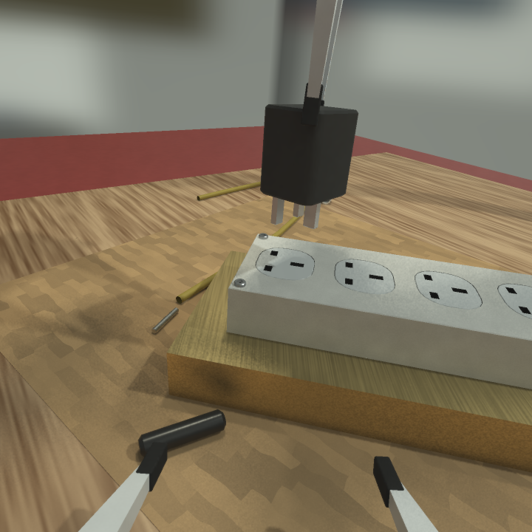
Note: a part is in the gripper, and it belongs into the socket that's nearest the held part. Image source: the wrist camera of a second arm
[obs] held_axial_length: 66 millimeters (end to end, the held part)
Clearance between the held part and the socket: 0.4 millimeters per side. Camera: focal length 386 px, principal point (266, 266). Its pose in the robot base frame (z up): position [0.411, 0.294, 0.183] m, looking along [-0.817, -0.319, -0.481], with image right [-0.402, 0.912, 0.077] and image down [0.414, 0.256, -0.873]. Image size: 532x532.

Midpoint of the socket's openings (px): (285, 262)
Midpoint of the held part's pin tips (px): (300, 223)
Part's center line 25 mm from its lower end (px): (304, 182)
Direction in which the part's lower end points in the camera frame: [-0.07, 0.90, 0.43]
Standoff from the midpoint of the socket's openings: 29.3 mm
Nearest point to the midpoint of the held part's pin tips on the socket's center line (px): (290, 220)
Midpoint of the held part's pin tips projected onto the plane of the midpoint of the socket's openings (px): (294, 265)
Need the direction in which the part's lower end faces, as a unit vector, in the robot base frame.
[0.05, 0.03, -1.00]
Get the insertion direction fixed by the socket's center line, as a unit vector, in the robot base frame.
[0.00, 0.00, -1.00]
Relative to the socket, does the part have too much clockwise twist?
Yes.
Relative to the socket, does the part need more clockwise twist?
No.
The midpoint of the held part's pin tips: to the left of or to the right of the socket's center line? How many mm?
6.0 mm right
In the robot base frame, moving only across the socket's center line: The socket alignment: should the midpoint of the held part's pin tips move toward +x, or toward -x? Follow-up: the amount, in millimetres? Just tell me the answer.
0.7 mm -x
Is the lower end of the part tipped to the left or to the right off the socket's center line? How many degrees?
1° right
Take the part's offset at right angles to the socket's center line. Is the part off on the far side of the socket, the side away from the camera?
No
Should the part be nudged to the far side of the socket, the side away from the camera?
Yes
